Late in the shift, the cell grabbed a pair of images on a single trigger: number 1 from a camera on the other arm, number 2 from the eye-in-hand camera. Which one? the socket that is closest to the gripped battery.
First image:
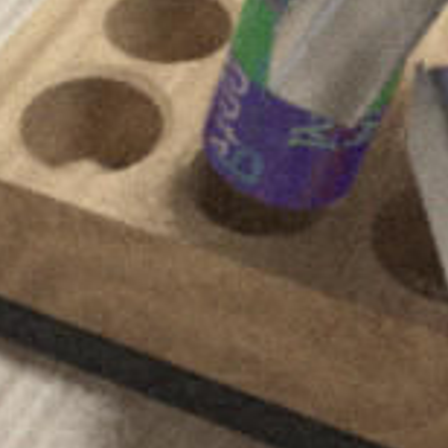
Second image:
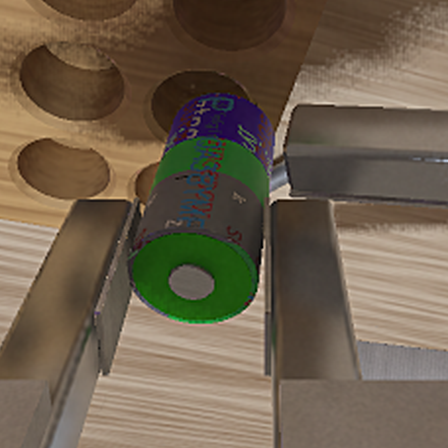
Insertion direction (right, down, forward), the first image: [-0.04, 0.79, 0.61]
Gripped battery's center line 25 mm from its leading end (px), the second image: (209, 199)

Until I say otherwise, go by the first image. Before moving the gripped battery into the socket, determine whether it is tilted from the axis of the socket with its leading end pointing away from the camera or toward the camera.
Toward

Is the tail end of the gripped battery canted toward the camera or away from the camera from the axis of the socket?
Away
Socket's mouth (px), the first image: (263, 172)
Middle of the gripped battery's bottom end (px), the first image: (278, 152)
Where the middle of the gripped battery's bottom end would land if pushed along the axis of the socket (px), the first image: (273, 200)
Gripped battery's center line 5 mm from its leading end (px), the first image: (287, 129)
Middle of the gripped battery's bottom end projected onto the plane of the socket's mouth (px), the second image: (224, 107)
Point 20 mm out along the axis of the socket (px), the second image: (195, 170)
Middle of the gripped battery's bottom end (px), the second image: (223, 138)
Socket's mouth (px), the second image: (200, 114)
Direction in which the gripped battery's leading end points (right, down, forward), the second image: [0.07, -0.59, 0.81]
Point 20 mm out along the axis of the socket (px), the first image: (272, 84)

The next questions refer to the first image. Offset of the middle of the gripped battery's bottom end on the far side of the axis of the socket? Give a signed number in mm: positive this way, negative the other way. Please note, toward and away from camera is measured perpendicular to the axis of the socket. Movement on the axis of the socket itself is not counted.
-6.4

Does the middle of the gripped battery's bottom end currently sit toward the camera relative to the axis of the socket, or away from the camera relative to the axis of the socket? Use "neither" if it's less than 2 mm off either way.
Toward

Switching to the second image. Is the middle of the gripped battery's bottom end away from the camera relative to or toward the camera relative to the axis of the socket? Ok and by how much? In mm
3.0 mm toward

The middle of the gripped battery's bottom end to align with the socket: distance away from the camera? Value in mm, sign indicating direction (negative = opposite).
3.0
